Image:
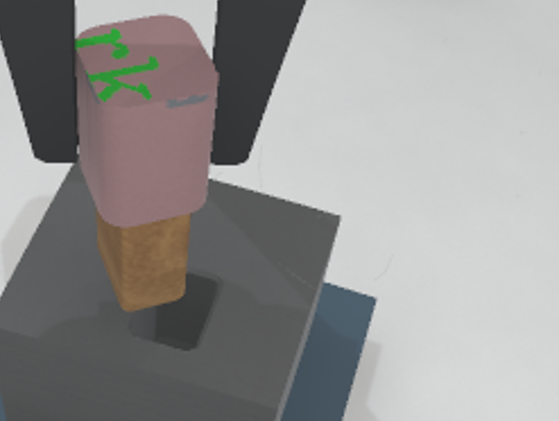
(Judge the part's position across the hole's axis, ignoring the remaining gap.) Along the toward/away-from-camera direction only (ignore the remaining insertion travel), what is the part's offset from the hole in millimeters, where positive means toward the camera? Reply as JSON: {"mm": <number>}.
{"mm": -2.1}
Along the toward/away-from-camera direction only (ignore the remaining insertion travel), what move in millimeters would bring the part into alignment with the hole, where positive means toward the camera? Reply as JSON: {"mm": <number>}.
{"mm": 2.1}
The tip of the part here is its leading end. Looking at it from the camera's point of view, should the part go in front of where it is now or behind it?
front
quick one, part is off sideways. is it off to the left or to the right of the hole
to the left
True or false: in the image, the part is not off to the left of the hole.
False
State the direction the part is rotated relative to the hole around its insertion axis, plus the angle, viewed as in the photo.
counterclockwise, 37°
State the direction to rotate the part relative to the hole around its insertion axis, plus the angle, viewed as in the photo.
clockwise, 37°
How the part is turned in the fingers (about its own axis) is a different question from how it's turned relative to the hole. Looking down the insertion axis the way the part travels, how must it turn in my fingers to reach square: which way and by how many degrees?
Clockwise, 19 degrees
